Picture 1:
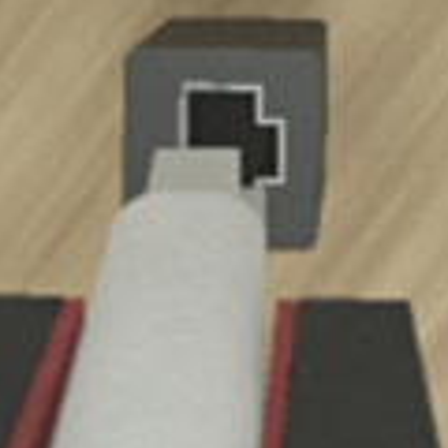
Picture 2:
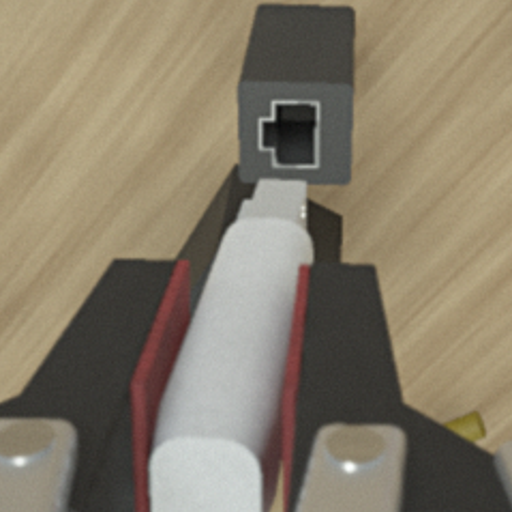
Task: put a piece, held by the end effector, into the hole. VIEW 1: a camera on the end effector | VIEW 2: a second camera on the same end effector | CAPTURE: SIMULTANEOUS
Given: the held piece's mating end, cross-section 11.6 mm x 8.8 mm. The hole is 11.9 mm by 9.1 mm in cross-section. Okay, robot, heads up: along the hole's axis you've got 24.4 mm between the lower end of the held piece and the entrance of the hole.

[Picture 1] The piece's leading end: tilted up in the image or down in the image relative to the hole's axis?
up

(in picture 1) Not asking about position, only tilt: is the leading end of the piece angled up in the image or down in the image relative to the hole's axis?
up

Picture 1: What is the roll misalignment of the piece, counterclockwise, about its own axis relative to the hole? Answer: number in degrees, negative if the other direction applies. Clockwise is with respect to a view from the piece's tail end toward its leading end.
0

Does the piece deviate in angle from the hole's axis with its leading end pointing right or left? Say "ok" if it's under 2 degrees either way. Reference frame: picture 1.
left

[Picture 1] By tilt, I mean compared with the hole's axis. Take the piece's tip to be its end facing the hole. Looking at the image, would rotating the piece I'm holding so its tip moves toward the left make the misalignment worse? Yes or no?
Yes

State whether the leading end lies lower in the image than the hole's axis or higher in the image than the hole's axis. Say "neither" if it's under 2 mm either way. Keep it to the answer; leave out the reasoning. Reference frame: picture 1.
neither

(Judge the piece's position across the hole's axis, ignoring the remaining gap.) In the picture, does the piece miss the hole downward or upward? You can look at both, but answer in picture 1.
It misses downward in the picture.

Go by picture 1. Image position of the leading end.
(197, 215)

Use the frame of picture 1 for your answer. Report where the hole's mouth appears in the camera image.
(221, 150)

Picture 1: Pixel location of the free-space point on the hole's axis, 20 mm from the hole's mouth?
(200, 191)

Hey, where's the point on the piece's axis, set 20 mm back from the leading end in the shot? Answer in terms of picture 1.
(184, 317)

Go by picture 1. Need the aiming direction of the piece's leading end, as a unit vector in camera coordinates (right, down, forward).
[-0.07, -0.20, 0.98]

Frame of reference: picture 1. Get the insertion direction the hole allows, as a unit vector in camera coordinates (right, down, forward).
[-0.02, -0.05, 1.00]

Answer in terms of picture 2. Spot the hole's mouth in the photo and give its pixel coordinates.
(295, 134)

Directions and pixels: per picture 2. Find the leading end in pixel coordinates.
(283, 216)

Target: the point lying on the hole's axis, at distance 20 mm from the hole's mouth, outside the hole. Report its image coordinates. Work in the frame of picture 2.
(287, 205)

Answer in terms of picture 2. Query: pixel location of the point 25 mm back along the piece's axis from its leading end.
(256, 314)

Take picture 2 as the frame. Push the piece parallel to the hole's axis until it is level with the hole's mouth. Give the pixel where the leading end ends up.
(293, 128)

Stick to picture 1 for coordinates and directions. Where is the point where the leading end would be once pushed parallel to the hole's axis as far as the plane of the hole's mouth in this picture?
(223, 161)
